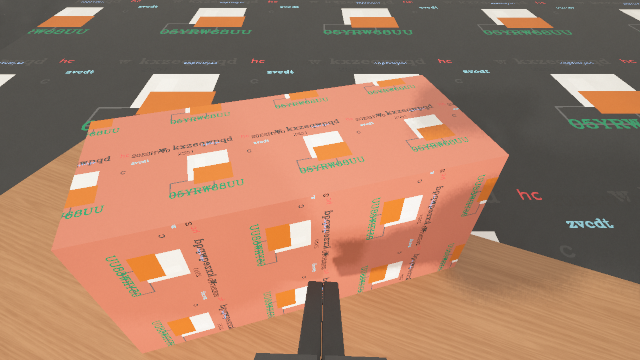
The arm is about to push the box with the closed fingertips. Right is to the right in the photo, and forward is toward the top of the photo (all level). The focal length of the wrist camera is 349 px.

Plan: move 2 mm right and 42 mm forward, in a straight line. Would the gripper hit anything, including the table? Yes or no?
Yes
